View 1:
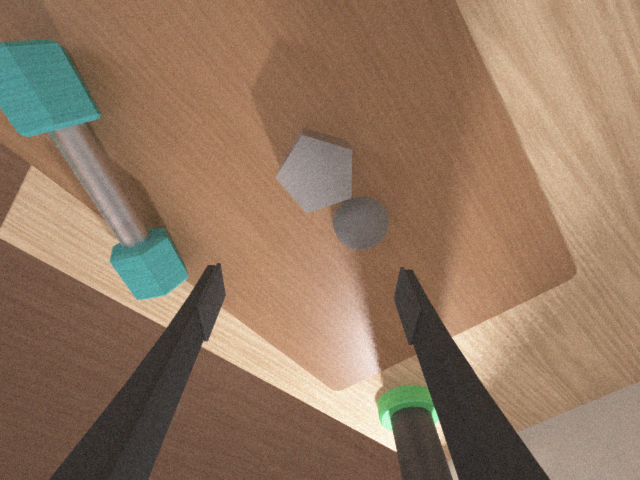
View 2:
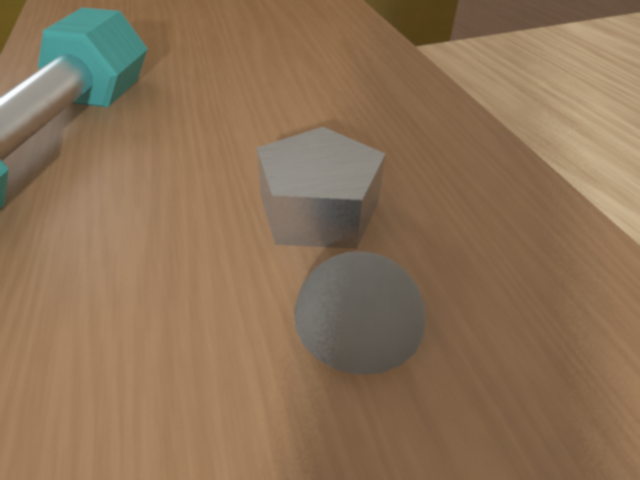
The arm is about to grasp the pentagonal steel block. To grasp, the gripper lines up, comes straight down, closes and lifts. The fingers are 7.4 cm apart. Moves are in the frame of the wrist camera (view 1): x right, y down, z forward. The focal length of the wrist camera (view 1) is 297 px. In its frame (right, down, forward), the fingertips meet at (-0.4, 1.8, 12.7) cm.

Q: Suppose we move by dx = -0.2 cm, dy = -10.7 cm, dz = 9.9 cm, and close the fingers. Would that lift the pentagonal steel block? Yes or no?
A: No
